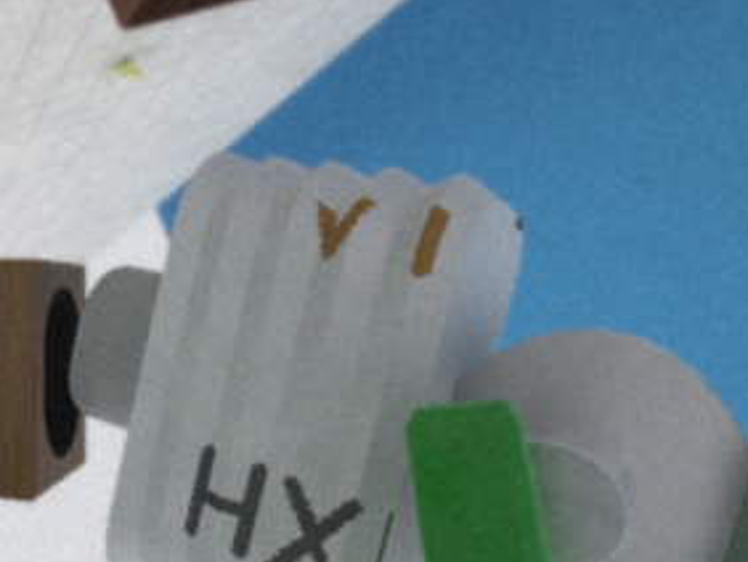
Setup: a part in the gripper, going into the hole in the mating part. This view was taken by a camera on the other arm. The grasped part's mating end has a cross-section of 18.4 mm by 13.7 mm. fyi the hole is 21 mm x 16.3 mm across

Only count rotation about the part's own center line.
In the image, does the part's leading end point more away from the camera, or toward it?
away

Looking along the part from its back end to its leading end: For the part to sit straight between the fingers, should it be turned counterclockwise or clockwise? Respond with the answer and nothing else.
counterclockwise
